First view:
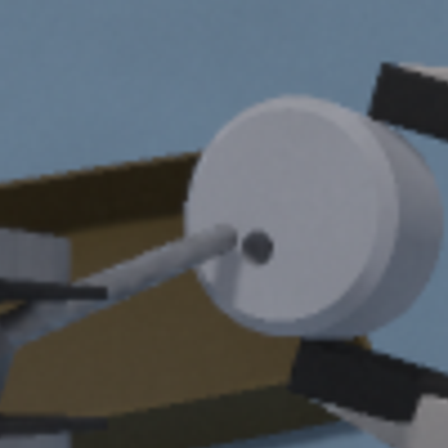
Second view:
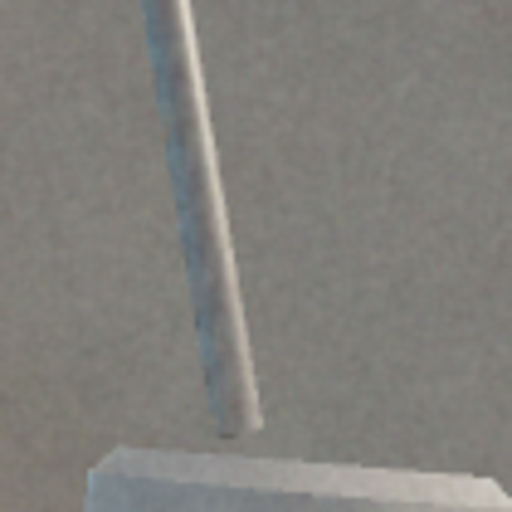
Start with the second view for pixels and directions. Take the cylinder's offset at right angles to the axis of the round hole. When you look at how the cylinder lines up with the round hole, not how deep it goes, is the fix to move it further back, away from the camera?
No
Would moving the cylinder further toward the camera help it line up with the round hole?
Yes
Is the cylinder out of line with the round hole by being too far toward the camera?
No
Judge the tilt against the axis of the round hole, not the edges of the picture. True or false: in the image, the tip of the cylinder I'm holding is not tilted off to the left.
True
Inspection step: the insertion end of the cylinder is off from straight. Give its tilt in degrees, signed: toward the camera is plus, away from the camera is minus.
-6°
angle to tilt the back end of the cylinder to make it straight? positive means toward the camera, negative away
-6°
